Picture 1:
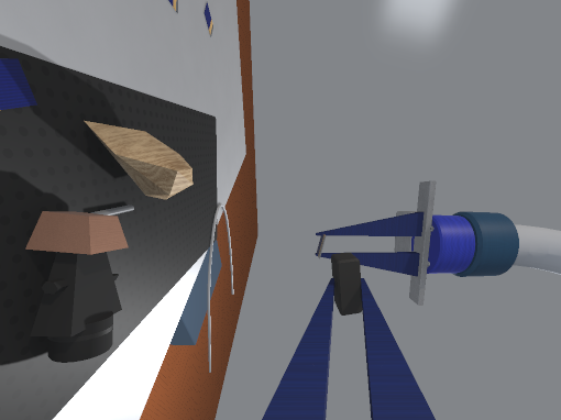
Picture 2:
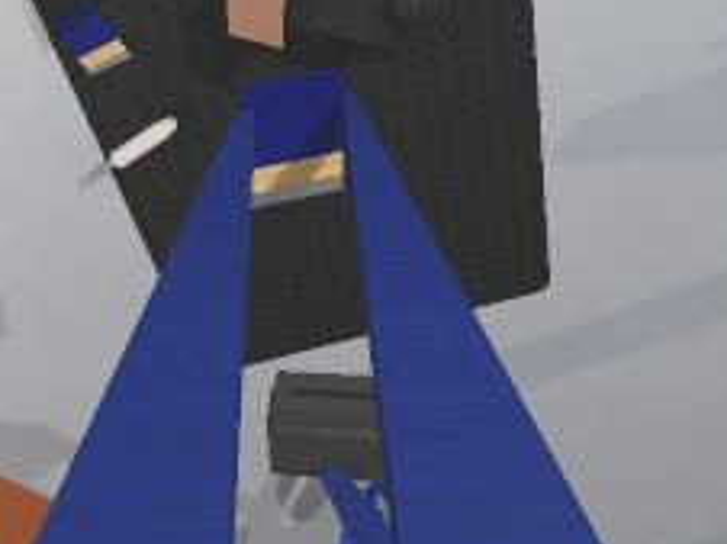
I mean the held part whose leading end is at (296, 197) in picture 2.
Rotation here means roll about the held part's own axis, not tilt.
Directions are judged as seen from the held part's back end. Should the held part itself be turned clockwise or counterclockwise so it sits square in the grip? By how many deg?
clockwise, 14 degrees

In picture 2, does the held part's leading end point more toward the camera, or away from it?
away

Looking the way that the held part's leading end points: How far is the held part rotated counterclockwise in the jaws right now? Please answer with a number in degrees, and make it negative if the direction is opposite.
14
